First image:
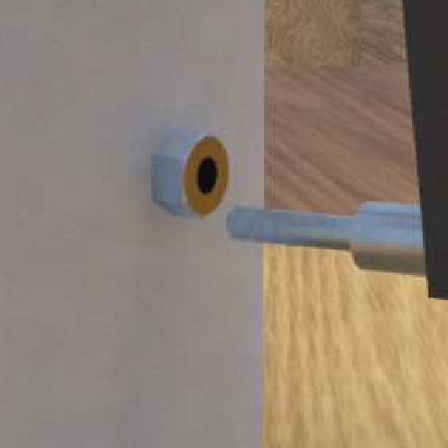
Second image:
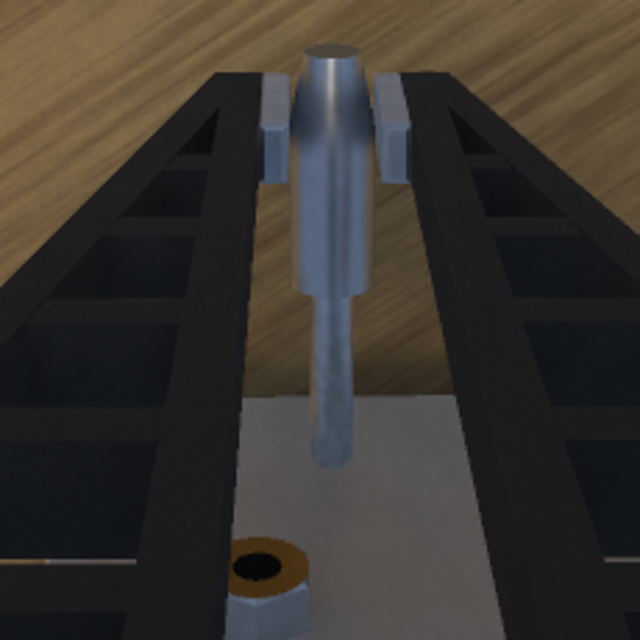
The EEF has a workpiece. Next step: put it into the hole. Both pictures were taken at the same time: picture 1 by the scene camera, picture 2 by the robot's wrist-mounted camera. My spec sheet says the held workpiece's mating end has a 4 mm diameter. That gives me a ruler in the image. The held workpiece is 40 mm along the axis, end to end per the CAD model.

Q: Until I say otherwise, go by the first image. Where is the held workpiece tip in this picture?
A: [232, 222]
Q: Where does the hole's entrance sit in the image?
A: [206, 175]
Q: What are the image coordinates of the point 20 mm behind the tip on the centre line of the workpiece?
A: [383, 237]
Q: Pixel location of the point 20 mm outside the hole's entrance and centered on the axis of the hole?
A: [350, 191]
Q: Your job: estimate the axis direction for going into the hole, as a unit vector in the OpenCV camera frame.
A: [-0.86, -0.08, 0.50]
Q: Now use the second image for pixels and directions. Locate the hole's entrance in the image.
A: [257, 566]
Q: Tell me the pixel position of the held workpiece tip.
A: [331, 461]
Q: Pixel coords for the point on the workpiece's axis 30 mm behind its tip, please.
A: [332, 154]
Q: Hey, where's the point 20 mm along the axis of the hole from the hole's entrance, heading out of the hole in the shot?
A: [255, 362]
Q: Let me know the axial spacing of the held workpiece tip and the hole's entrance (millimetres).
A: 8.2 mm
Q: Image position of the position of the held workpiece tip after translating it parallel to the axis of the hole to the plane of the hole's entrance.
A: [331, 542]
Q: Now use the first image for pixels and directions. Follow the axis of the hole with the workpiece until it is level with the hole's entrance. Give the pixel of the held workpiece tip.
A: [173, 215]
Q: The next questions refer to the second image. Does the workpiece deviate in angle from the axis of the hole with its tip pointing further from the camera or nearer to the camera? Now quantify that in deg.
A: further, 1 deg
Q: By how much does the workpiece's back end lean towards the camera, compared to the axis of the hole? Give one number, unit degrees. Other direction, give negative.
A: 1
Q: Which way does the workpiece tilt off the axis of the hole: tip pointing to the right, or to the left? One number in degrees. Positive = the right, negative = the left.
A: 0
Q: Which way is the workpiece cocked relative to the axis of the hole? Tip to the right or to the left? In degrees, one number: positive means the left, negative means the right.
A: 0
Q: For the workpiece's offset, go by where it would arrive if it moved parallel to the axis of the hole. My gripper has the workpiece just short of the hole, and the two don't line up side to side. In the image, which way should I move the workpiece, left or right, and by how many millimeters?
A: Left, 6.9 mm
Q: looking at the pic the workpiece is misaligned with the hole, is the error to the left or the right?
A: to the right
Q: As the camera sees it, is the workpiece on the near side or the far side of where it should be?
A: the far side
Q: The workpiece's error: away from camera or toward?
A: Away from the camera.
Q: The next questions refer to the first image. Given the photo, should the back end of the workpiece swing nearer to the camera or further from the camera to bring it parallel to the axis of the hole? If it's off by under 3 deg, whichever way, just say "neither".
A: neither
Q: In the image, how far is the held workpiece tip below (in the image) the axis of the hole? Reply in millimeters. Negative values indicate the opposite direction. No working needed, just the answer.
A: 5.1
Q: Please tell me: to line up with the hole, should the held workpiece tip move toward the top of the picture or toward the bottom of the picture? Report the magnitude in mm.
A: up, 5.1 mm
